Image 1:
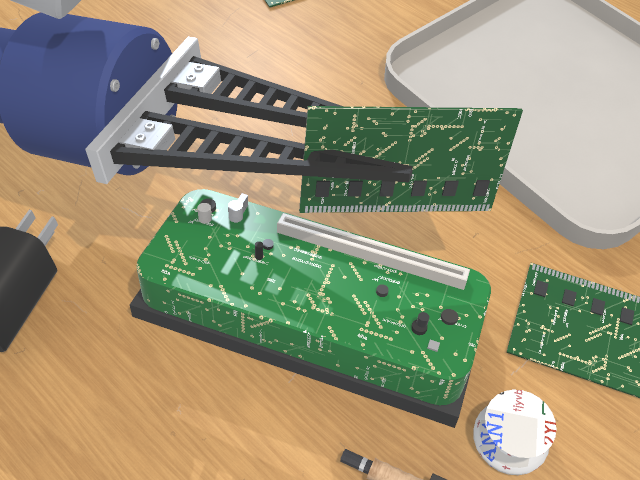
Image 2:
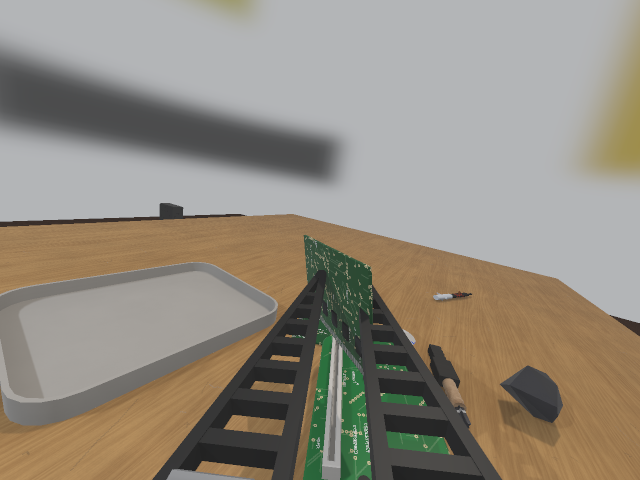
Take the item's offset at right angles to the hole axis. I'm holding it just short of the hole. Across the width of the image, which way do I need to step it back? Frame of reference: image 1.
To the left.
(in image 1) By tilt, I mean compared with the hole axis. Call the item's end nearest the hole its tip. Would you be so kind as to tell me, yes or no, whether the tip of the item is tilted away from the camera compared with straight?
No
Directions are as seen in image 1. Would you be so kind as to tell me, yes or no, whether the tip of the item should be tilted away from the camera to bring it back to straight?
Yes
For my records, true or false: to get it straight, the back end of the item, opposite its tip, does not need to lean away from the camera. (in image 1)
True
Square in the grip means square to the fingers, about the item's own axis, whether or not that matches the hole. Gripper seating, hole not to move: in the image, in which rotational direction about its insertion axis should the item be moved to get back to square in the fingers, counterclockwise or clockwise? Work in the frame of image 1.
Clockwise
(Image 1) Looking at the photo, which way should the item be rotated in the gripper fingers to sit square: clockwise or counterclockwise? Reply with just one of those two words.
clockwise
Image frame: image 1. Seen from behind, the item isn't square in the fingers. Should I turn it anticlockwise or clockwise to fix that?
clockwise
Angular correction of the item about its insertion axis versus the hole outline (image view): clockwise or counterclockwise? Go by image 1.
clockwise
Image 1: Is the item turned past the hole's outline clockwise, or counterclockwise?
counterclockwise
